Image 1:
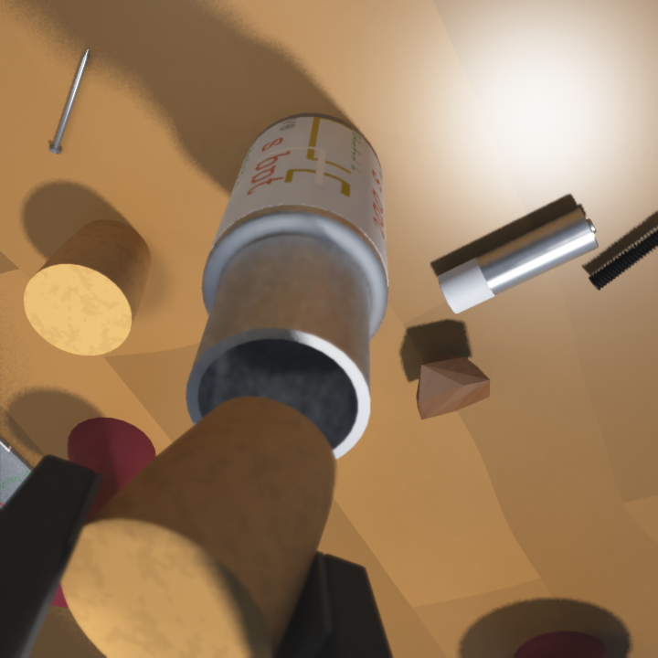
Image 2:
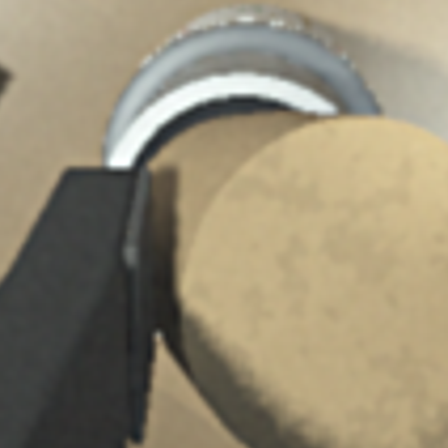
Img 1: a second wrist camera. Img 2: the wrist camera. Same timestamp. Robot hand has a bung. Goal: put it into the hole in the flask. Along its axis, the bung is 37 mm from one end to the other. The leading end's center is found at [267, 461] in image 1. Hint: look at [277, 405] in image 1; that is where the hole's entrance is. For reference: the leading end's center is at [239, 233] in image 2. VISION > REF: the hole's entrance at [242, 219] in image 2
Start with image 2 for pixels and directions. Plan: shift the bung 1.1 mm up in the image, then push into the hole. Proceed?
Not yet. That move goes the wrong way. Swing the bung's tail end 17.9° left, pivoting on its leading end. Shift the bung 1.1 mm down in the image. Then slide it straight in.
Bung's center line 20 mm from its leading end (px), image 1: [216, 535]
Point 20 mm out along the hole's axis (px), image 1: [266, 479]
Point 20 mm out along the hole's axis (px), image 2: [239, 253]
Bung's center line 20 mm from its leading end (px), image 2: [296, 265]
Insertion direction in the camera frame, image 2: [0.00, -0.07, 1.00]
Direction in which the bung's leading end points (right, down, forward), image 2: [-0.31, -0.04, 0.95]
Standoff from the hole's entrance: 14.6 mm
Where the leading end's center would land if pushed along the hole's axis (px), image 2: [242, 210]
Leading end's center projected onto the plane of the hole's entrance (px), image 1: [275, 409]

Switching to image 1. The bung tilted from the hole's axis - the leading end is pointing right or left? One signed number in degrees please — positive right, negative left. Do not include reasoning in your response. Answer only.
17.6
